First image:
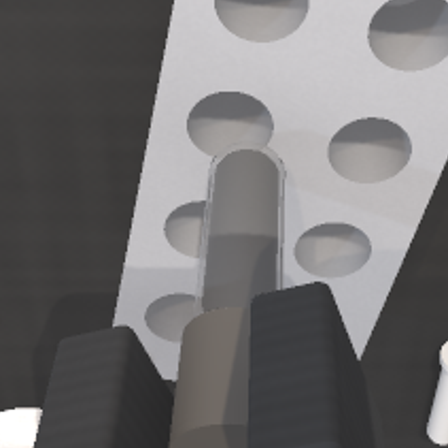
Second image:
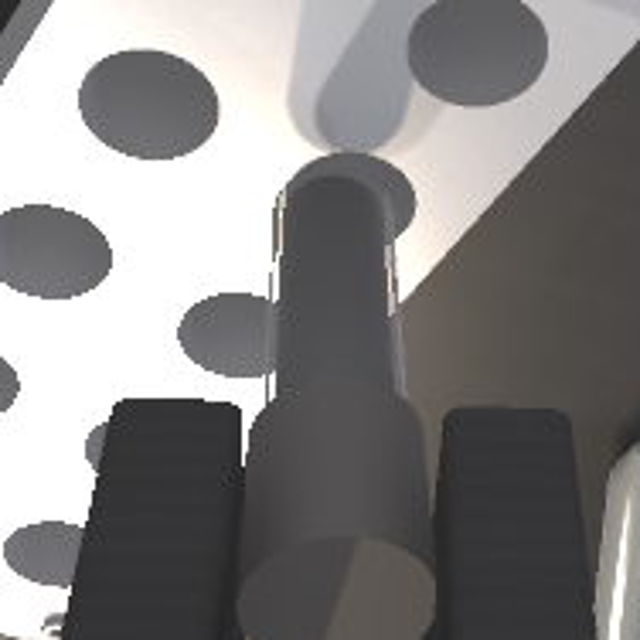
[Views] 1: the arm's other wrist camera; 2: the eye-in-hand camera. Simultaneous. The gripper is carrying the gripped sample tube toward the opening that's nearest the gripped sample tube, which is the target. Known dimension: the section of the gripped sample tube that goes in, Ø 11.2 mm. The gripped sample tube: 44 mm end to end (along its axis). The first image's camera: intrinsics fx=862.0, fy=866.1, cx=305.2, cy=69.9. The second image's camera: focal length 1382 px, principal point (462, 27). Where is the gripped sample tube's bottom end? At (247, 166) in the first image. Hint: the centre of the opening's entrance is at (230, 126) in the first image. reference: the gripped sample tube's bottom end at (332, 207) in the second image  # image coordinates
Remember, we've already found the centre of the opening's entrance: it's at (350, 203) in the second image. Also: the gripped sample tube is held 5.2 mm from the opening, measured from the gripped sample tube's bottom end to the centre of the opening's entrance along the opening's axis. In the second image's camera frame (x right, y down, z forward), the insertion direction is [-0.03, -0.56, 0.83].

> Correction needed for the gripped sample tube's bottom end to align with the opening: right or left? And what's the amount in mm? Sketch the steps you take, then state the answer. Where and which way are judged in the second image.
Leading end at (332, 207), opening at (350, 203)
Gap along the axis ≈ 5.2 mm
Pushed straight in, it lands at (335, 171)
Its miss has a component of 16.8 px left
Scale that way ≈ 10.21 px/mm
Offset = 16.8 / 10.21 = 1.6 mm
Final answer: 1.6 mm right

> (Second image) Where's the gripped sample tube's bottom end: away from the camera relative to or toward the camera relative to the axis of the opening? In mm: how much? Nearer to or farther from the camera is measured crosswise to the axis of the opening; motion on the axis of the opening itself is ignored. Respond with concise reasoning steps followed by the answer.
The second image: leading end at (332, 207), opening at (350, 203)
The first image: leading end at (247, 166), opening at (230, 126)
Let g be the gap along the axis, d the offset away from the second image's camera, and s the offset to the right in the second image
s ≈ -1.6 mm
In the second image it looks 0.4 mm out along the axis: 0.66 g + 0.75 d + 0.01 s = 0.4
In the first image it looks 5.7 mm out along the axis: 0.61 g - 0.74 d + 0.28 s = 5.7
Solving: g = 5.2 mm, d = -4.0 mm
Final answer: 4.0 mm toward

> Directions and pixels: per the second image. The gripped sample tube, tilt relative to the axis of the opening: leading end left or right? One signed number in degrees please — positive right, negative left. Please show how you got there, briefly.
Leading end at (332, 207)
30 mm back along its center line: (336, 447)
If it were straight, that would be at (315, 469)
The difference has a component of 19.6 px right
At about 13.23 px/mm, that's 19.6 / 13.23 = 1.5 mm
Its back end leans asin(1.5 / 30) = 3° that way, so its leading end points left
Final answer: -3

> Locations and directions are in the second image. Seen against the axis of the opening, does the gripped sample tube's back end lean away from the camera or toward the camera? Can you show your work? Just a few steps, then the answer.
Leading end at (332, 207)
30 mm back along its center line: (336, 447)
If it were straight, that would be at (315, 469)
The difference has a component of 21.2 px toward the camera
At about 8.66 px/mm, that's 21.2 / 8.66 = 2.4 mm
Its back end leans asin(2.4 / 30) = 5° that way, so its leading end points away from the camera
Final answer: toward
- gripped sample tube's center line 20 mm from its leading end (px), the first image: (240, 276)
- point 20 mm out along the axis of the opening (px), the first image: (224, 219)
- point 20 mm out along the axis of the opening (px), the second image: (342, 356)
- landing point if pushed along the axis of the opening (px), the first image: (248, 144)
